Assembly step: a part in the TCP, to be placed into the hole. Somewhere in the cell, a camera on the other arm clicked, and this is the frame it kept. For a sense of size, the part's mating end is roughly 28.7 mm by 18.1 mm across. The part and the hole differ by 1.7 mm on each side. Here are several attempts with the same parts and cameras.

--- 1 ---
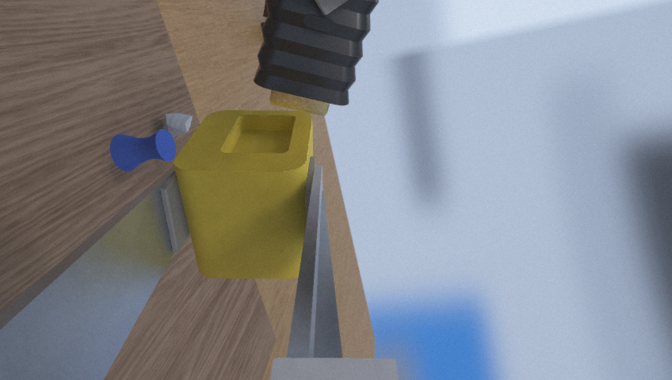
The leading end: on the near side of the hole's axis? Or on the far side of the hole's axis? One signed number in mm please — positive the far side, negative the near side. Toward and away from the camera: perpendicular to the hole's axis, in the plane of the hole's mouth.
-2.4
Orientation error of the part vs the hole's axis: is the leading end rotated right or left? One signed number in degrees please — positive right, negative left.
-14
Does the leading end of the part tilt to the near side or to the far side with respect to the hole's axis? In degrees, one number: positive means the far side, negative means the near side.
3
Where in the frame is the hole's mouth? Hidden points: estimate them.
(261, 132)
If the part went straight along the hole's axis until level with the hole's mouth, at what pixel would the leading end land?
(300, 132)
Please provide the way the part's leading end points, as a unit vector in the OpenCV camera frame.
[-0.26, 0.81, 0.52]

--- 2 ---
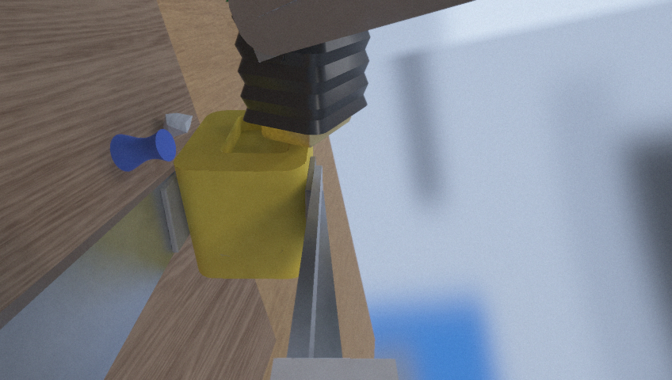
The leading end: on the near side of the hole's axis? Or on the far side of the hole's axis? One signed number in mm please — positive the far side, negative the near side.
-9.6
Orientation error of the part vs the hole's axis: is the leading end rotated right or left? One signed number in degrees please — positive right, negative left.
0
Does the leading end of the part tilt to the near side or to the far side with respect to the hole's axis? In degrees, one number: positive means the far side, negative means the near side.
-3
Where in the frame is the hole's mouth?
(261, 132)
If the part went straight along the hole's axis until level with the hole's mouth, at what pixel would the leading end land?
(309, 141)
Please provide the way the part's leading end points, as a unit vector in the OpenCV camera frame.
[-0.01, 0.87, 0.49]
